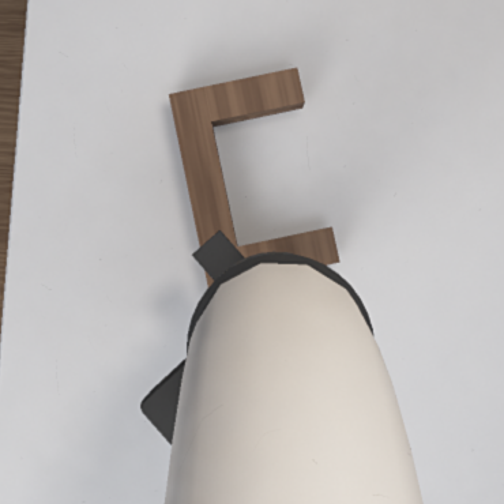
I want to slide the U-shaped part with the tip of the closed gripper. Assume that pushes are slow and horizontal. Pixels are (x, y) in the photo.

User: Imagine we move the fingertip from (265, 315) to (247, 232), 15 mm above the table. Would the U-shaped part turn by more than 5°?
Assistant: No.
